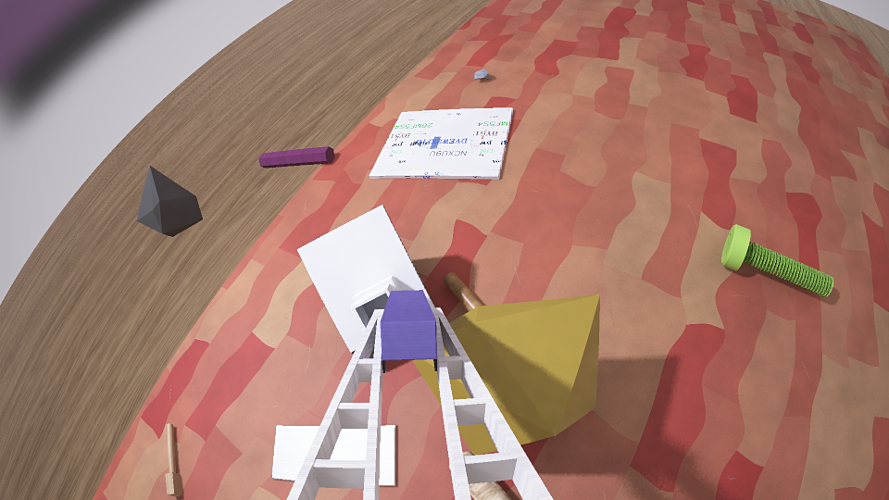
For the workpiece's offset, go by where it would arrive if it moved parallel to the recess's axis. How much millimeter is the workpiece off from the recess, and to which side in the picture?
15 mm to the right
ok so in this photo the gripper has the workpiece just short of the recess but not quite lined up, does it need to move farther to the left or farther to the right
farther to the left
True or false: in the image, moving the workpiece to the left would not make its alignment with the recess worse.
True
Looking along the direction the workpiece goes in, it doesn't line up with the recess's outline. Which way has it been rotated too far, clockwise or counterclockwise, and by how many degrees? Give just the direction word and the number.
clockwise 26
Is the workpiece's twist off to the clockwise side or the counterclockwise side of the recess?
clockwise
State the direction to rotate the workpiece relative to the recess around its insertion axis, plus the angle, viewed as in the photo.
counterclockwise, 26°
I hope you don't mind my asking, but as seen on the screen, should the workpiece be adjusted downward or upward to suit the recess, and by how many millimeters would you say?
Downward, 7 mm
